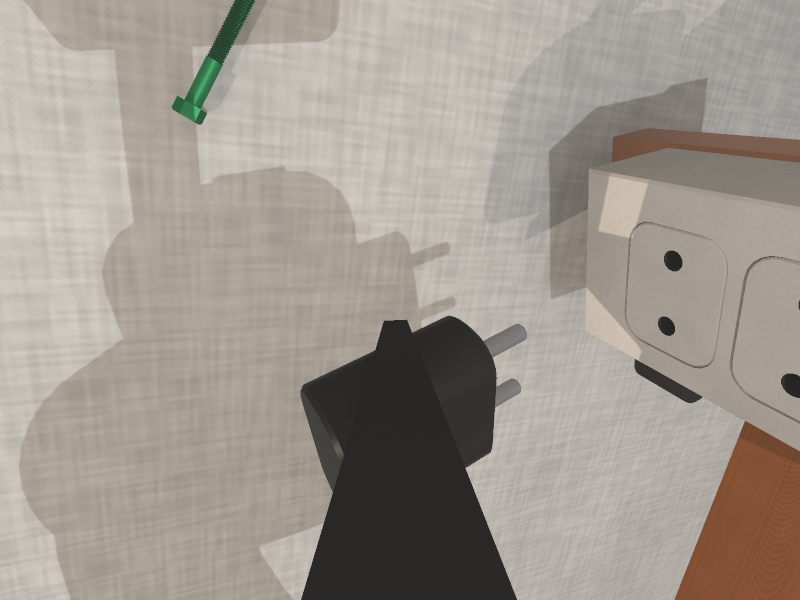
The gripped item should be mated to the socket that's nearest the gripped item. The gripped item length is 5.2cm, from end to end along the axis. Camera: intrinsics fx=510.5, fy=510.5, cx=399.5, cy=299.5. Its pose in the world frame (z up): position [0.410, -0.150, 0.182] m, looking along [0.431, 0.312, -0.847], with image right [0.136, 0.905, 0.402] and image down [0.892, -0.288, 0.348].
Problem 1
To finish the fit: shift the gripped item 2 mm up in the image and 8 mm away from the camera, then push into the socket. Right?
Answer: Not yet. That move goes the wrong way. Swing the gripped item's rear end 6 deg up in the image and 2 deg away from the camera, pivoting on its tip. Roll it 13 deg counterclockwise, as seen from its rear end. Shift the gripped item 2 mm up in the image and 8 mm toward the camera. Then push it straight in.
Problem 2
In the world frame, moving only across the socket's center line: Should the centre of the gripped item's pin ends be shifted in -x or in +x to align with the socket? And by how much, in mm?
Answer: -x, 6 mm
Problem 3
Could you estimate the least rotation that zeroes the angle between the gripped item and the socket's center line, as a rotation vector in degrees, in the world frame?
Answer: [6, 0, -4]
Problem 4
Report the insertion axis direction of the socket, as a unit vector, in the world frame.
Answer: [0.00, 1.00, 0.00]
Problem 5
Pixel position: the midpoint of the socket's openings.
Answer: [669, 294]
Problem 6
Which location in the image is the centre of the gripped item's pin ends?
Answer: [519, 359]
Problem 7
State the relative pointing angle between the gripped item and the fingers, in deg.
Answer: 61 deg
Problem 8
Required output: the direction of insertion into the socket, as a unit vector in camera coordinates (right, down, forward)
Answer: [0.91, -0.29, 0.31]
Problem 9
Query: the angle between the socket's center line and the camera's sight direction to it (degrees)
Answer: 45 deg
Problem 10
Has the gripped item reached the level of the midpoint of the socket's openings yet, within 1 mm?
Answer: No
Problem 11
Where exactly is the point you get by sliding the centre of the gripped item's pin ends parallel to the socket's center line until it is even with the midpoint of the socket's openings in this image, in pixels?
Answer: [651, 307]
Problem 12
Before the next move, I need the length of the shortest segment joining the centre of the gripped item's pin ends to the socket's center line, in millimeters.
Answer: 8 mm
